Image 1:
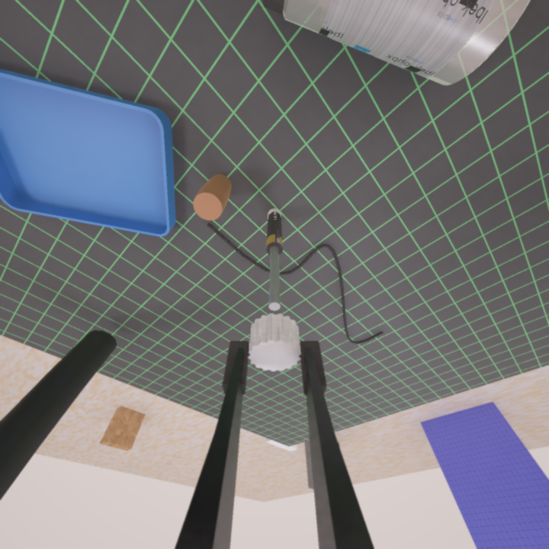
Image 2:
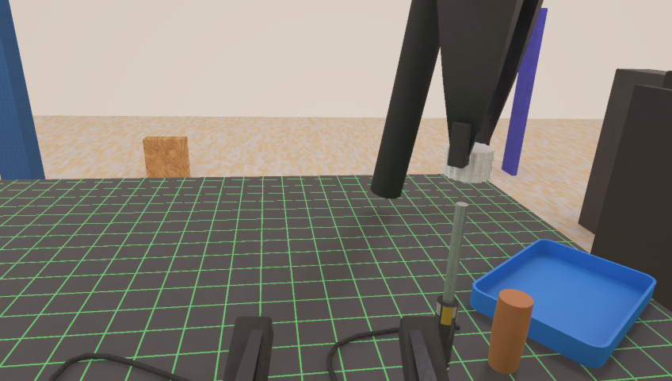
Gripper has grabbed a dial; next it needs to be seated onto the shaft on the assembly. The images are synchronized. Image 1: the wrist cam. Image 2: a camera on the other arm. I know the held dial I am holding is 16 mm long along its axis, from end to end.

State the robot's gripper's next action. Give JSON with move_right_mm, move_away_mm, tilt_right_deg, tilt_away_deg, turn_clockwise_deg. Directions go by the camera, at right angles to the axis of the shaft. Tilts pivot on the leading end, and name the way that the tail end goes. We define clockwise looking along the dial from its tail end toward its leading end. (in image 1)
{"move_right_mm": 0.0, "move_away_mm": 0.0, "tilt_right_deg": 0, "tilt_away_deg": 0, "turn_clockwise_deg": 0}

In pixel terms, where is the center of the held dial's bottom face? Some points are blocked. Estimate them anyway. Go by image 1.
[274, 329]

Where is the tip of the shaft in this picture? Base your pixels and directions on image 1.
[274, 306]

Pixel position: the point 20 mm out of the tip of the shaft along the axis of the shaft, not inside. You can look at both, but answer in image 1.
[274, 333]

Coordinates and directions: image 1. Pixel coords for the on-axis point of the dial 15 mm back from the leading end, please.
[274, 354]

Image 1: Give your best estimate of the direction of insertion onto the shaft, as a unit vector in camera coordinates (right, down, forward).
[0.00, -0.61, 0.79]

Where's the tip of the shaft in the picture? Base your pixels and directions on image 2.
[462, 204]

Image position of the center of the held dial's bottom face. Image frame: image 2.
[466, 175]

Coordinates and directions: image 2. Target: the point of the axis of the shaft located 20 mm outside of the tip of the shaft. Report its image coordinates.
[466, 171]

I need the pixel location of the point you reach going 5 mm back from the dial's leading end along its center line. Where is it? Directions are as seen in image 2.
[467, 166]

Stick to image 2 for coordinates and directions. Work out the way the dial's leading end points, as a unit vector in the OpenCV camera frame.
[-0.04, 0.94, 0.35]

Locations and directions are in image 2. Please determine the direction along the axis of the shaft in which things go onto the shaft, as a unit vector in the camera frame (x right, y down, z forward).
[-0.04, 0.94, 0.35]

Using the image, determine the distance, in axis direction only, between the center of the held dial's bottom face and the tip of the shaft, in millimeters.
17.4 mm

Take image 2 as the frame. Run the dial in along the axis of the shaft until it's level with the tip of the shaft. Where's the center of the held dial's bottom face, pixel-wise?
[462, 204]

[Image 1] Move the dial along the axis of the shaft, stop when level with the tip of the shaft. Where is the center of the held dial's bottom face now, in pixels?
[274, 306]
